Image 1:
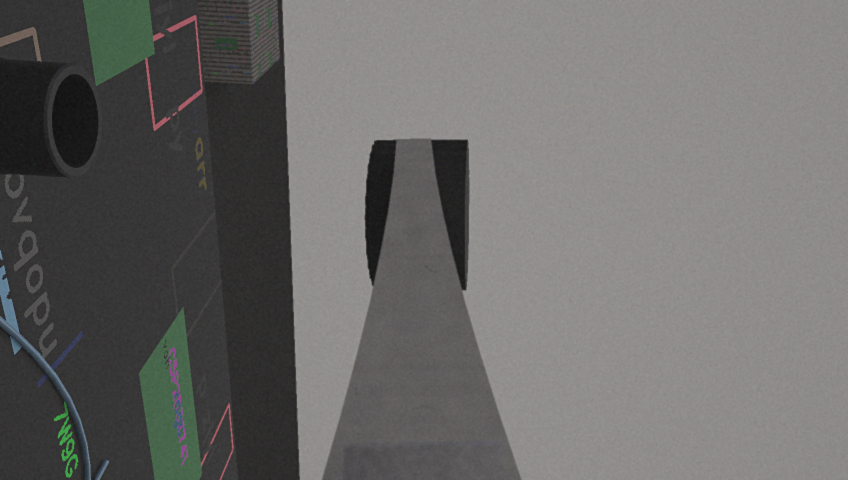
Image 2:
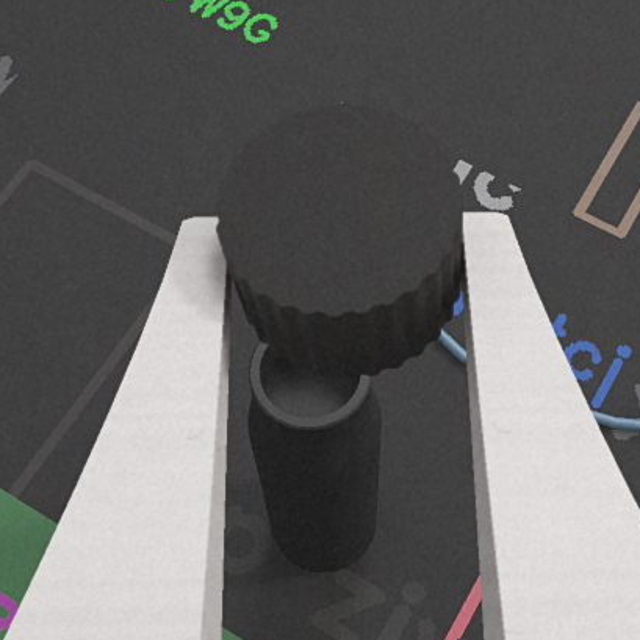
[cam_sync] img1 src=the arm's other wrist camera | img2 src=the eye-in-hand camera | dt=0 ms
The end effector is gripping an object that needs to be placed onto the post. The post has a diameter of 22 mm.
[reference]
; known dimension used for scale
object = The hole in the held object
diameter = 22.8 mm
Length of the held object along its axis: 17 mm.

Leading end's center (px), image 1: (377, 214)
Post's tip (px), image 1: (76, 121)
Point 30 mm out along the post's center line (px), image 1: (230, 130)
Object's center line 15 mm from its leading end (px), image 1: (455, 215)
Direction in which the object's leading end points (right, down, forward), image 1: [-1.00, -0.01, 0.09]
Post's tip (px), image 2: (310, 370)
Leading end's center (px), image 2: (350, 275)
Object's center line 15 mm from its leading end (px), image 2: (339, 213)
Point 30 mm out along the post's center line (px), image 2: (303, 293)
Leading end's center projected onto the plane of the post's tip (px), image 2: (352, 436)
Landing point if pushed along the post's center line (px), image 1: (70, 194)

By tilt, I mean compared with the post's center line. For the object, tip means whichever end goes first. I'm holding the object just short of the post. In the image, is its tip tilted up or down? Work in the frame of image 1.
Down

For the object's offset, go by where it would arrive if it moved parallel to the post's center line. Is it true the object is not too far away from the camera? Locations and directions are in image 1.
Yes

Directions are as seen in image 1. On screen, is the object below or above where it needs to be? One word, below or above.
below

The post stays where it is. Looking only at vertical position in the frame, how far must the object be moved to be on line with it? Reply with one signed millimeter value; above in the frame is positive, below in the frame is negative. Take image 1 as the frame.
+14 mm

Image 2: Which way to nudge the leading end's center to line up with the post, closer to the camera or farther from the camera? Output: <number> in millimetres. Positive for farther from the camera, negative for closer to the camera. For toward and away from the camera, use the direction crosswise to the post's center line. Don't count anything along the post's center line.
13

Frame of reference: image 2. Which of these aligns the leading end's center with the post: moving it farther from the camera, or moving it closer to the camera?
Farther
